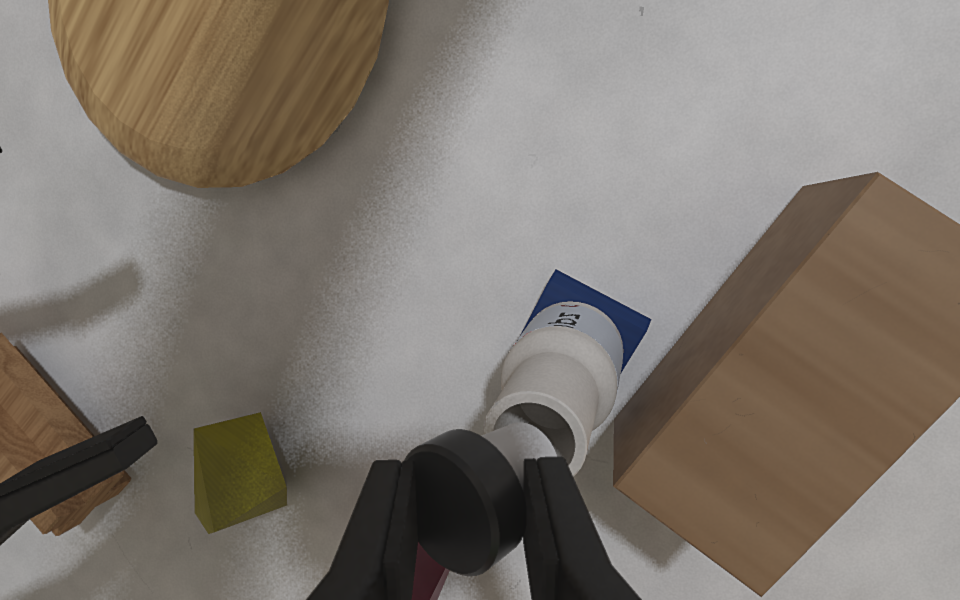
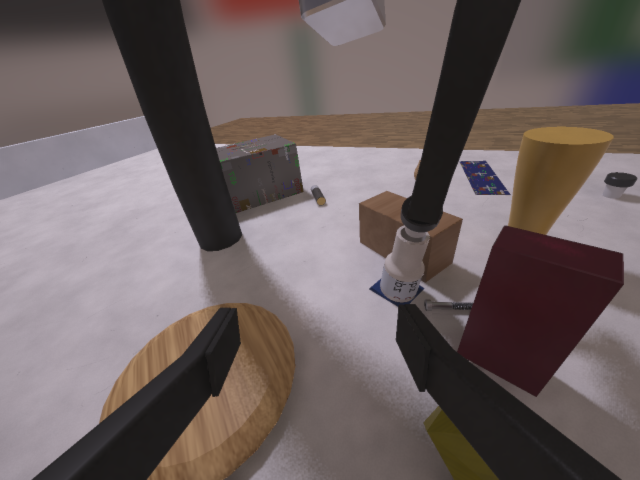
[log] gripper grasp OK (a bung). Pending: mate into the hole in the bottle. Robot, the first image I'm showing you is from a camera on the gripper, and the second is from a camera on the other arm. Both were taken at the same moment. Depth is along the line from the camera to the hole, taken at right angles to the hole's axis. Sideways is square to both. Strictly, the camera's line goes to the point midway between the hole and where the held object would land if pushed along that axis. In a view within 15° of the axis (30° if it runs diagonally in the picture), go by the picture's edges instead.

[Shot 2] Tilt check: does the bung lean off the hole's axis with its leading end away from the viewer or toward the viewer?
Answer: Away
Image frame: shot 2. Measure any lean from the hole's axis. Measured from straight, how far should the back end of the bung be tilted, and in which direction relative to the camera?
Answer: 24°, away from the camera
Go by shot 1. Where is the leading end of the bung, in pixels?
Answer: (528, 457)
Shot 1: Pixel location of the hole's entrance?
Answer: (533, 441)
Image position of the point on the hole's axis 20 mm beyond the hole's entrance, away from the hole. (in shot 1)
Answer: (512, 490)
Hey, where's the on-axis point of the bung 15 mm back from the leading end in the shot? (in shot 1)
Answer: (482, 486)
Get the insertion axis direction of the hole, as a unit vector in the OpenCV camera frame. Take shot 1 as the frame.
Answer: [0.29, -0.26, 0.92]
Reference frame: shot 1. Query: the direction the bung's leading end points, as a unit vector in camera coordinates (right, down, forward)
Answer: [0.66, -0.19, 0.72]
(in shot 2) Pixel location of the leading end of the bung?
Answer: (416, 228)
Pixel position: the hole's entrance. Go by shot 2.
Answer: (413, 234)
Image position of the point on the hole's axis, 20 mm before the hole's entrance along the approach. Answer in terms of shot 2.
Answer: (419, 211)
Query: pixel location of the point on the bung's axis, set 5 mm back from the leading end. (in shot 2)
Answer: (417, 225)
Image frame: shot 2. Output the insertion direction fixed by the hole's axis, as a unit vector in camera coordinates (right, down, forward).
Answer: [0.02, 0.76, 0.65]
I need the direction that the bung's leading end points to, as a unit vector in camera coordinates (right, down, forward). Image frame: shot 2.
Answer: [0.18, 0.44, 0.88]
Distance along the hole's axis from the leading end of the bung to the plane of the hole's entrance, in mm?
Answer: 6 mm
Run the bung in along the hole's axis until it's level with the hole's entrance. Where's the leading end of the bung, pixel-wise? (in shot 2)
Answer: (414, 234)
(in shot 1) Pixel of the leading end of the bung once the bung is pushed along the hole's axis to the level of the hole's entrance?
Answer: (533, 445)
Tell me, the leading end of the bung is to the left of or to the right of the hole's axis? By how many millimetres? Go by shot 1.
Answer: 0 mm
